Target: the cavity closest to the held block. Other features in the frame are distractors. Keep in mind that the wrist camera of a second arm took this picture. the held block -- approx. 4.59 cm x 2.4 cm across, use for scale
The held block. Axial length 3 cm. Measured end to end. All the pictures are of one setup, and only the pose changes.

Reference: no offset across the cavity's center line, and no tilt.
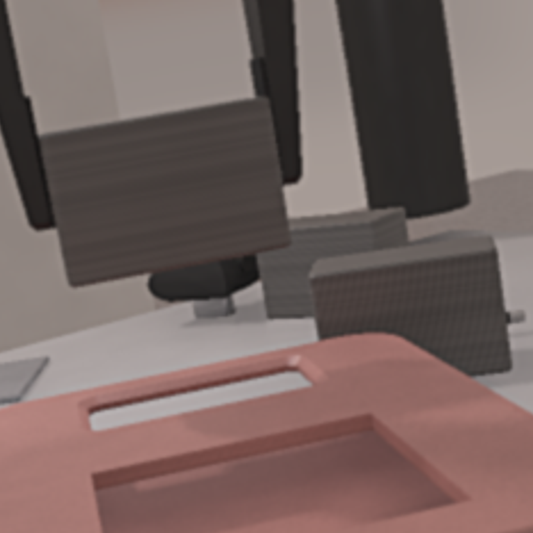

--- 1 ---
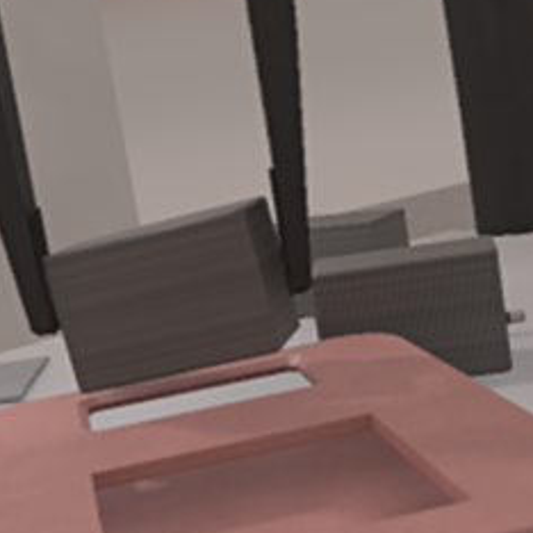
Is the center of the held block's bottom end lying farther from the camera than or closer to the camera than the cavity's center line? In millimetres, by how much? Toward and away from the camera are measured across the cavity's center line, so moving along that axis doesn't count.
farther, 6.4 mm

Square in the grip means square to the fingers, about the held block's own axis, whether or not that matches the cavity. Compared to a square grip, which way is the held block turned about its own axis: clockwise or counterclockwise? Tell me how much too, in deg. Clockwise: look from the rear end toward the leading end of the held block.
clockwise, 14°

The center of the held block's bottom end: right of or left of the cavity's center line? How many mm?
left, 0.4 mm

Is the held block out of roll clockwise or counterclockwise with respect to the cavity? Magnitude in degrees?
clockwise, 24°

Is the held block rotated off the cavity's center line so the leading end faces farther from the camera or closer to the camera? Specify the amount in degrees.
closer, 2°
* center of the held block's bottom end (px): (192, 360)

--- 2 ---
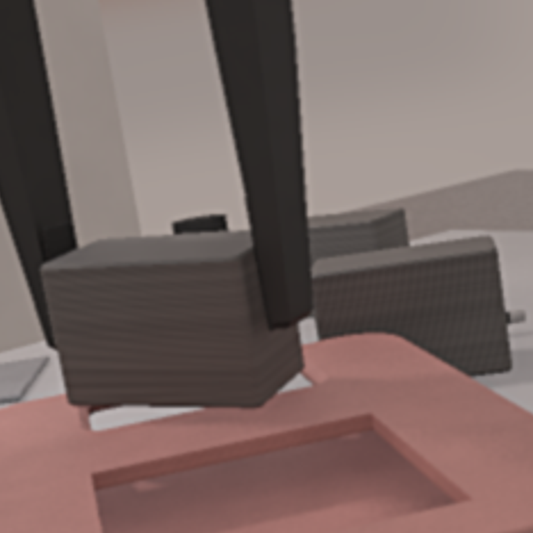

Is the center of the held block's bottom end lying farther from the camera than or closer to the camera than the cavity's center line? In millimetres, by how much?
closer, 3.8 mm

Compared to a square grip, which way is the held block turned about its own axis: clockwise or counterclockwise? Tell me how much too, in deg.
0°

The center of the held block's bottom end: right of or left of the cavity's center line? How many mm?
left, 2.6 mm

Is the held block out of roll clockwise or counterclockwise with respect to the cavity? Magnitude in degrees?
clockwise, 36°

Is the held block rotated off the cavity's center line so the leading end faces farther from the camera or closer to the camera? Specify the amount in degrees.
farther, 4°
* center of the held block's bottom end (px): (186, 387)

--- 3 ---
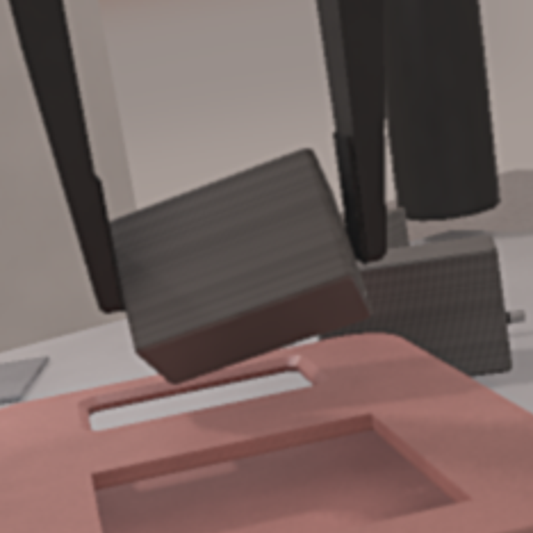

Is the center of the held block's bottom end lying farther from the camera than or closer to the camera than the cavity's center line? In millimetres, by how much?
closer, 11.7 mm

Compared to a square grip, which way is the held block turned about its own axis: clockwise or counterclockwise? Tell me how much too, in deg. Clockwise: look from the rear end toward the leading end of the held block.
clockwise, 19°

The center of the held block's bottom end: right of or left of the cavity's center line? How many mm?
right, 13.9 mm

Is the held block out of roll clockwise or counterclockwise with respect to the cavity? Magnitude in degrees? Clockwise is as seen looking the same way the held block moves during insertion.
clockwise, 19°

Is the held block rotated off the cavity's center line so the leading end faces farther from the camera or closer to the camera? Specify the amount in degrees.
closer, 34°
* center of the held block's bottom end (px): (257, 334)

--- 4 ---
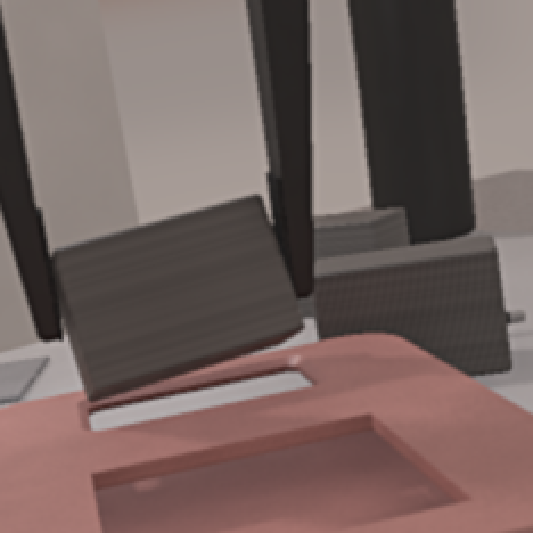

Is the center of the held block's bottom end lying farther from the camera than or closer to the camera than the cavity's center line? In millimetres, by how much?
0.0 mm

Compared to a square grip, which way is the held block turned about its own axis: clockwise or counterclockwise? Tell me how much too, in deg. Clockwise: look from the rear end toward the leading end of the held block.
counterclockwise, 5°

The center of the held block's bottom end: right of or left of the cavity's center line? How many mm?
0.0 mm

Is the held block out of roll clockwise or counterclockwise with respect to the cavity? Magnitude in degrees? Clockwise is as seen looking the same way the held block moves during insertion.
counterclockwise, 5°

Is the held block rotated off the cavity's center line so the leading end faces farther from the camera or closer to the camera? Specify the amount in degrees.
closer, 17°
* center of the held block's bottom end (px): (195, 367)

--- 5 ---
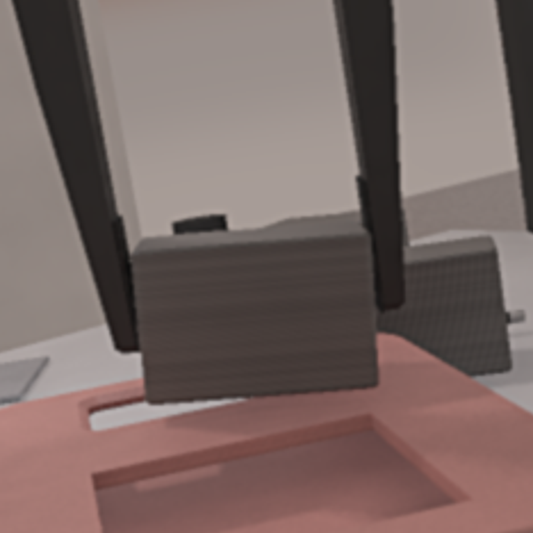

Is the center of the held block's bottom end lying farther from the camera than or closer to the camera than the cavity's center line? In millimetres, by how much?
closer, 11.9 mm

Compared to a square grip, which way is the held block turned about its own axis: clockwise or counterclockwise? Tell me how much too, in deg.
0°

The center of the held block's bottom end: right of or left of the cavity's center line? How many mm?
right, 13.0 mm

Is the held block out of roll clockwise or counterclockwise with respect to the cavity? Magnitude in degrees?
clockwise, 10°

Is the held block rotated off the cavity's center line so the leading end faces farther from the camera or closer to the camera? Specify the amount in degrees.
0°
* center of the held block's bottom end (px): (261, 383)

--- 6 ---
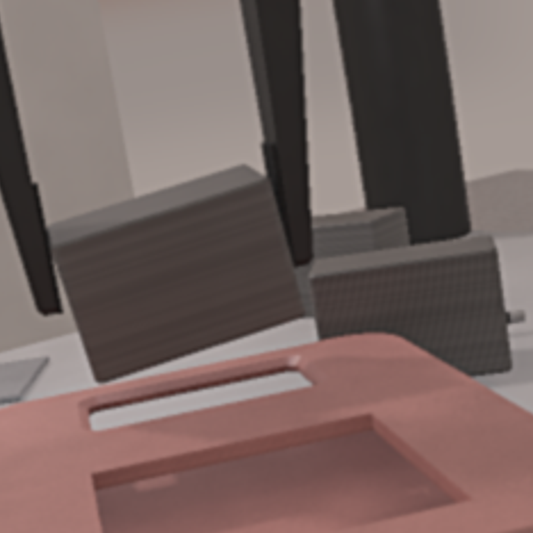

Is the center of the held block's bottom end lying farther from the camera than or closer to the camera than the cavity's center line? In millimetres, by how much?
farther, 3.7 mm

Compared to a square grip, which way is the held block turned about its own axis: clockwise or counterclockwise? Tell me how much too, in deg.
0°

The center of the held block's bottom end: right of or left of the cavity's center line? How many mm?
right, 1.0 mm

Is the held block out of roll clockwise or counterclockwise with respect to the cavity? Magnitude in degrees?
0°

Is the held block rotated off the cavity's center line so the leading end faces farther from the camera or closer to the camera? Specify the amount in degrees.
farther, 6°
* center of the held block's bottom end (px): (194, 336)
